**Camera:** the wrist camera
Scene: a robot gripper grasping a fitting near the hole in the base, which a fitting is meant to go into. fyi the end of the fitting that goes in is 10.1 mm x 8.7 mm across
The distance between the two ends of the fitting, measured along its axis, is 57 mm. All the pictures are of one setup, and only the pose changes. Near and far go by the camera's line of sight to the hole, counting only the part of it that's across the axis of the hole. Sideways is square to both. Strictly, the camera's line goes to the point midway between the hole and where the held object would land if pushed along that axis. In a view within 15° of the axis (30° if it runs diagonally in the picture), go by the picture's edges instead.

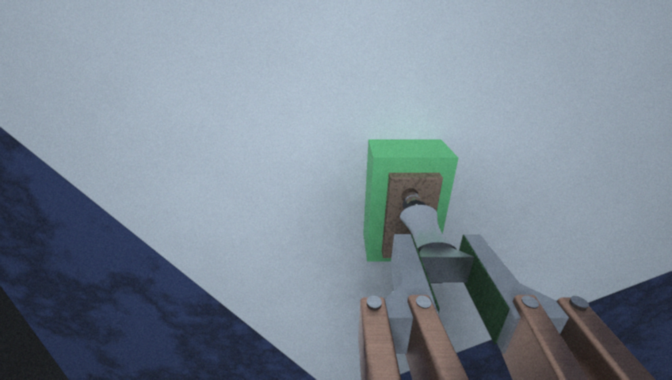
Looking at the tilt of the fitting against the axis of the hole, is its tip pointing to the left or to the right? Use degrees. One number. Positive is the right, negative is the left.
0

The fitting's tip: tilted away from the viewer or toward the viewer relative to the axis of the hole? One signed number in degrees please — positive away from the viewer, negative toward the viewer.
0
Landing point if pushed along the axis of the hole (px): [409, 195]

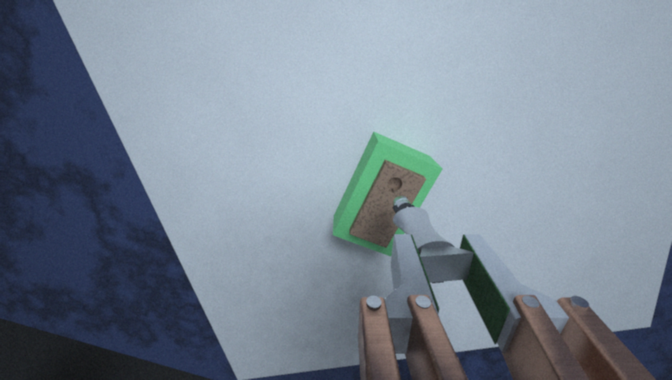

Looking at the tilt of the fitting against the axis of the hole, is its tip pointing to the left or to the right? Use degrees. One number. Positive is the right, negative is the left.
-6

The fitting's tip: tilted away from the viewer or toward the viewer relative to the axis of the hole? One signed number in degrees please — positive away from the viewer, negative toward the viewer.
-6
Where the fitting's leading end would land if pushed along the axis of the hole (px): [392, 183]

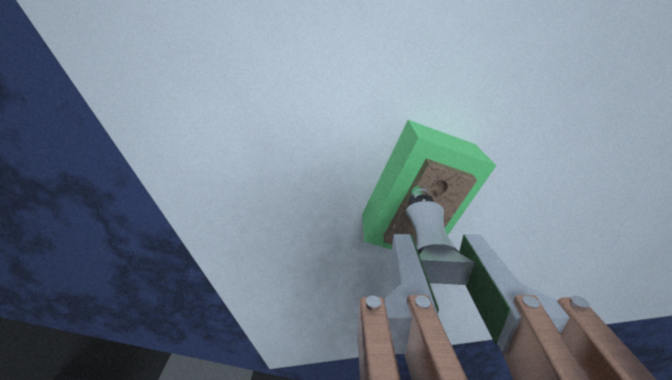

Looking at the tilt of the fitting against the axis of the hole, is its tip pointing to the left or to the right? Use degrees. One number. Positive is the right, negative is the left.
4

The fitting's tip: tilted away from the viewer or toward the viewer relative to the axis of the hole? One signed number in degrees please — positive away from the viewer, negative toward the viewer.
-2
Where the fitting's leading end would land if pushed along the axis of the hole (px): [419, 191]

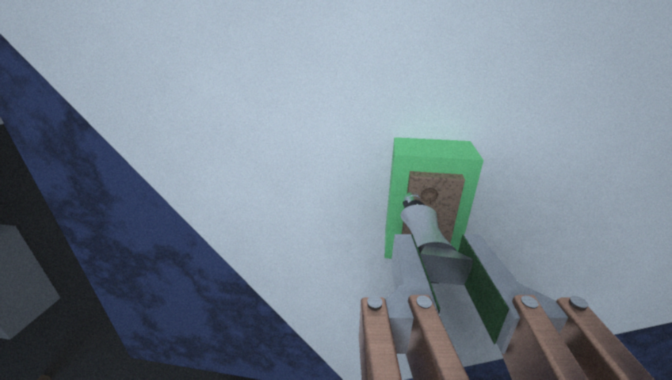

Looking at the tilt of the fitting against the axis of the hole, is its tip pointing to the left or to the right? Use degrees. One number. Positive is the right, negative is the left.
-9
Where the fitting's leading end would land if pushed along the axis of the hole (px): [410, 195]

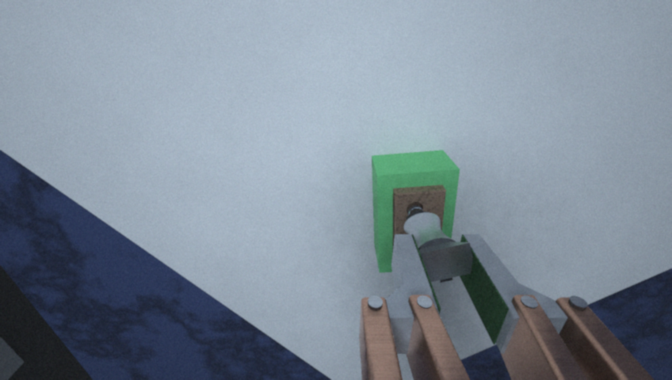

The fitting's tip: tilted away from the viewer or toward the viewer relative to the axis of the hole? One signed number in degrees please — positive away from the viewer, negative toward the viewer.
12
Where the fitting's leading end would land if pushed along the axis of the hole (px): [413, 207]

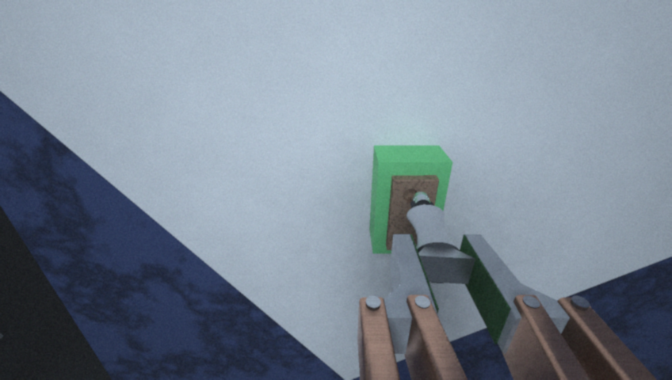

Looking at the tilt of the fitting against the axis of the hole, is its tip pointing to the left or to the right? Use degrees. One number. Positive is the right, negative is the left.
4

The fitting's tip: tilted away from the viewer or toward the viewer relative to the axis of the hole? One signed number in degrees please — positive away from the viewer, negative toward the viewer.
2
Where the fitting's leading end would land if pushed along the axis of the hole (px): [410, 178]

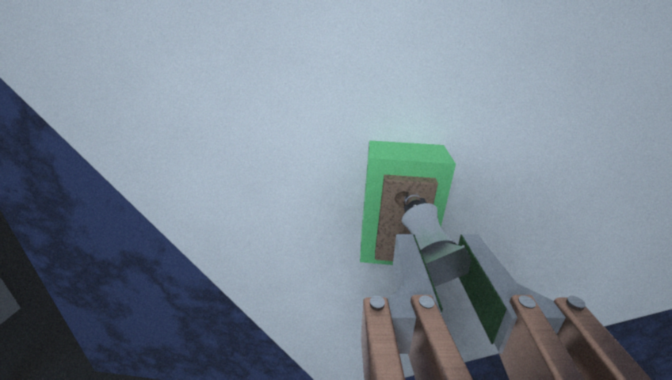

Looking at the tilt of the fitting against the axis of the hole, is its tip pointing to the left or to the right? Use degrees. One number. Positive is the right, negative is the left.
-5

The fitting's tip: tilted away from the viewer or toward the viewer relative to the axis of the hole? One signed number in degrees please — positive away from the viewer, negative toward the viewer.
-2
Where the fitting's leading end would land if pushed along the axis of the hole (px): [411, 198]

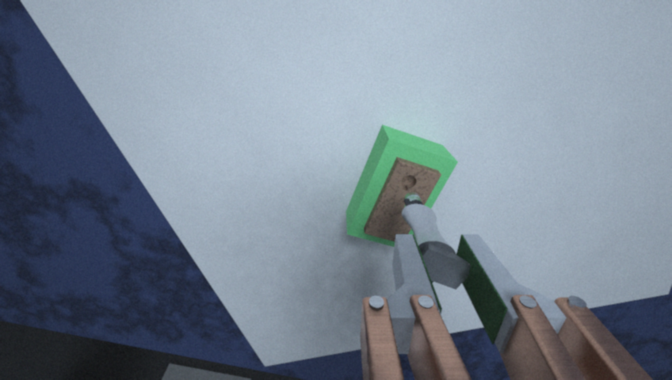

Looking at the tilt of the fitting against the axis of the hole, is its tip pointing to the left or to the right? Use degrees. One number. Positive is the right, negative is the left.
0

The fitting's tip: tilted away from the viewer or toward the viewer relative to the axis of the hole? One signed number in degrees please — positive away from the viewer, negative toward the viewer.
0
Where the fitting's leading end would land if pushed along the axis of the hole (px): [403, 180]
